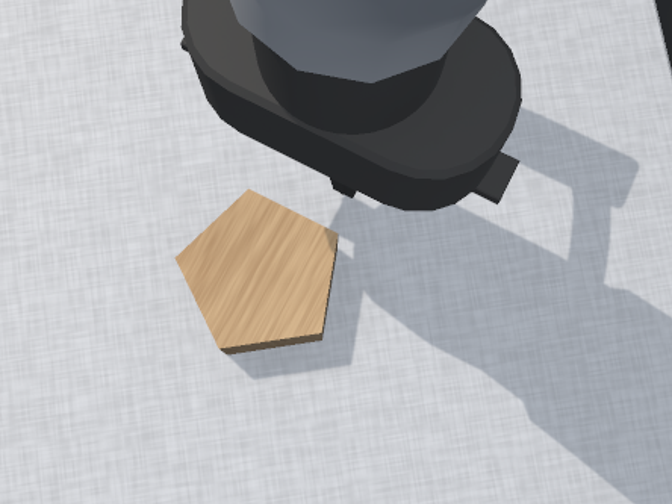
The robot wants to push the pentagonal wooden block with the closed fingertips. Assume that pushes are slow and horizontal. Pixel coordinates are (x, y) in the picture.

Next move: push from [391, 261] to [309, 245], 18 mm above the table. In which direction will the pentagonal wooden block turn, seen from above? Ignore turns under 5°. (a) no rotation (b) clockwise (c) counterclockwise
c
